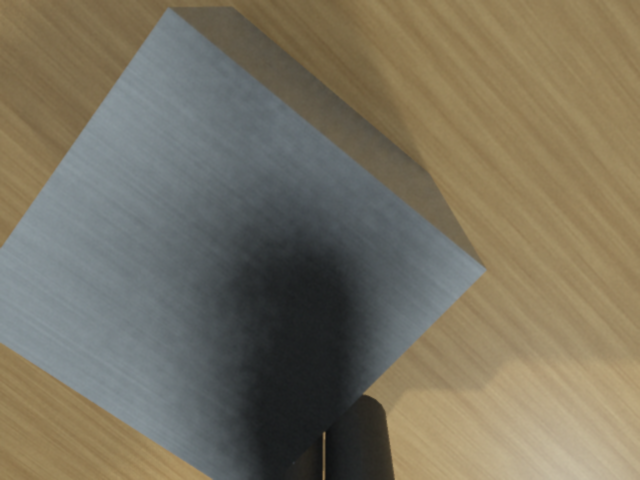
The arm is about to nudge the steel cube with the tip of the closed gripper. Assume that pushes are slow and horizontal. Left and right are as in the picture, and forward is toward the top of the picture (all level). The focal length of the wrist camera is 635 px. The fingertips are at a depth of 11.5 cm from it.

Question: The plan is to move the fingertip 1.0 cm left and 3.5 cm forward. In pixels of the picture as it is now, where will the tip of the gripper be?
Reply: (263, 263)

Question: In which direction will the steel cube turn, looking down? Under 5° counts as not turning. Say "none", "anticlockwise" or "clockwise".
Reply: clockwise
